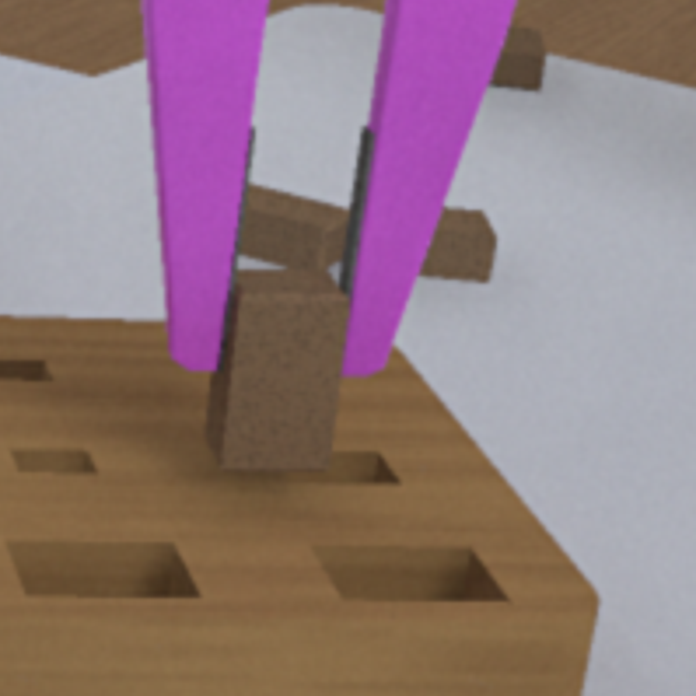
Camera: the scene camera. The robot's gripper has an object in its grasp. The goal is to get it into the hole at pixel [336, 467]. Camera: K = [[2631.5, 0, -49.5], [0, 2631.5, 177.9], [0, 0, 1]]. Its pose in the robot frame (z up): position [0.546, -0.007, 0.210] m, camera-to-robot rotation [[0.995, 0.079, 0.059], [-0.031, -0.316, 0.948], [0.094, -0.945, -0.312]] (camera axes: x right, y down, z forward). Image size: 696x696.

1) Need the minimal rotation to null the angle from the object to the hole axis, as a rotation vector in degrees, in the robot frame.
[-2, 2, 0]
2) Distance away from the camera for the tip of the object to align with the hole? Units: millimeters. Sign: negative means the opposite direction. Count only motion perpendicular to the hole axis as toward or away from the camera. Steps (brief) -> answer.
Lower end at [265, 458], hole at [336, 467]
Gap along the axis ≈ 4.8 mm
Pushed straight in, it lands at [261, 486]
Its miss has a component of 31.4 px towards the camera
Scale that way ≈ 2.56 px/mm
Offset = 31.4 / 2.56 = 12.3 mm
Answer: +12.3
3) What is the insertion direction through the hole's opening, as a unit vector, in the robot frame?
[0.00, 0.00, -1.00]
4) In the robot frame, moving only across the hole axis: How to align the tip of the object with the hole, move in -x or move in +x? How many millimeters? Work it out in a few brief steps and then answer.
Move right ≈ 11.1 mm, along [0.98, -0.21, 0.00]
Move away from the camera ≈ 12.3 mm, along [0.21, 0.98, 0.00]
x: 11.1 × 0.98 + 12.3 × 0.21 = 13.5 mm
Answer: 13.5 mm +x
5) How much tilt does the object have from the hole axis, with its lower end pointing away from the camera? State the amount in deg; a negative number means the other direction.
+2
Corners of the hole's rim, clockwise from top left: [271, 449], [378, 452], [402, 485], [292, 483]
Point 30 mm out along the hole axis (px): [363, 291]
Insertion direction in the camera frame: [-0.09, 0.95, 0.31]
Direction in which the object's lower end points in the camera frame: [-0.07, 0.94, 0.34]
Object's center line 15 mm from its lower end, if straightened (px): [278, 369]
